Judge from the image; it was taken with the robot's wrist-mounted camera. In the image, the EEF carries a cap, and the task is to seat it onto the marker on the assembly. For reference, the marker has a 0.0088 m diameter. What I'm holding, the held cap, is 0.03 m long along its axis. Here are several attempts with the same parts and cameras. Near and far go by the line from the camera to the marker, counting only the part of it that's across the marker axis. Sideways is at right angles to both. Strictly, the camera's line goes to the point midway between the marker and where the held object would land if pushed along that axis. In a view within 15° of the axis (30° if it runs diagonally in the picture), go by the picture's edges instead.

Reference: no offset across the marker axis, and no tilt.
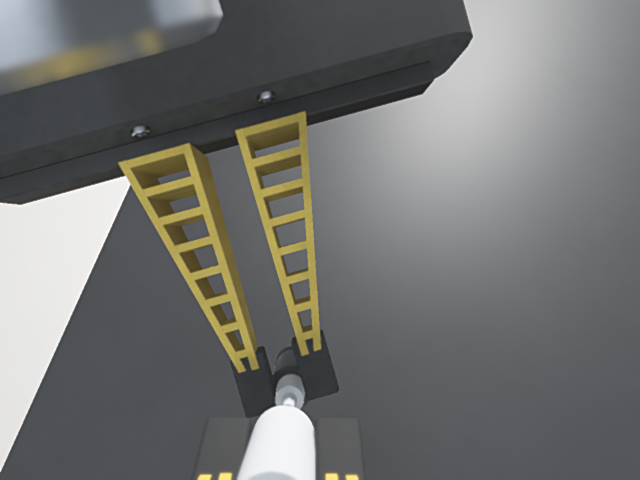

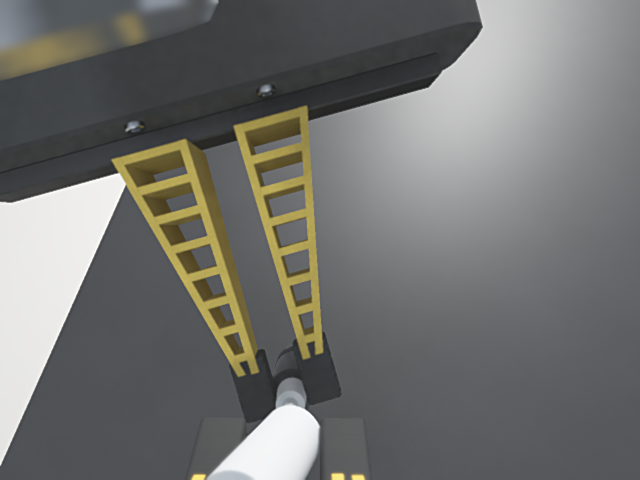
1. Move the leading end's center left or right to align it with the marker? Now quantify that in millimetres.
1 mm left

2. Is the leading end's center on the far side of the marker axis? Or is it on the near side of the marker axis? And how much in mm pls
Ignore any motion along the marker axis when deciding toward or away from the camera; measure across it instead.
1 mm to the near side

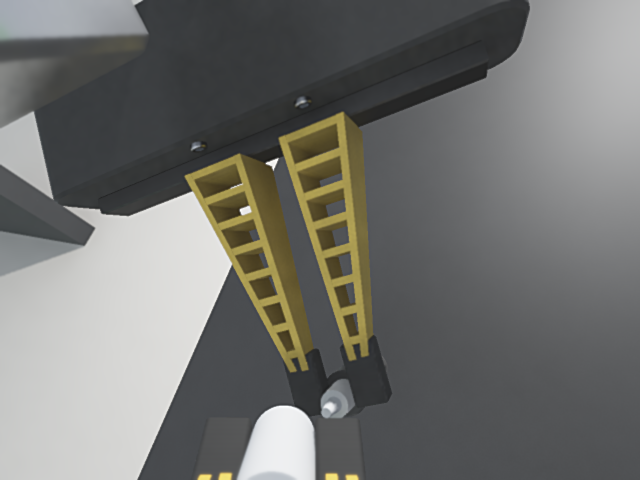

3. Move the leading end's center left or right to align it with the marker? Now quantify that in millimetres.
4 mm right

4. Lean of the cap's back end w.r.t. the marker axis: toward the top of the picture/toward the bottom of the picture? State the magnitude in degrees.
1° down

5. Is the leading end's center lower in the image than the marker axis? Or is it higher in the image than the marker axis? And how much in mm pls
0 mm

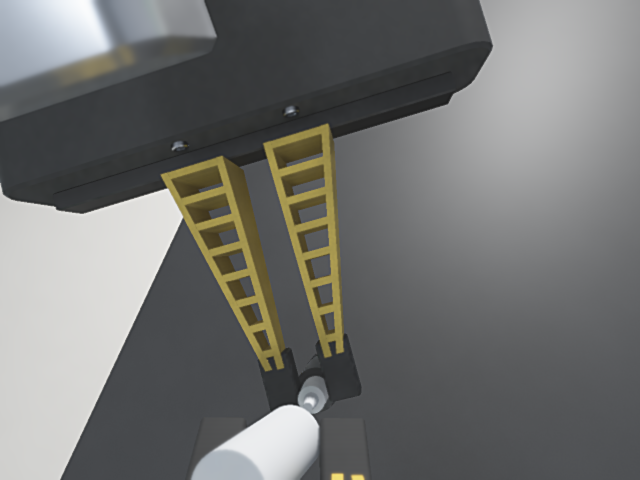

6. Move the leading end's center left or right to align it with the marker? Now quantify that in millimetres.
0 mm
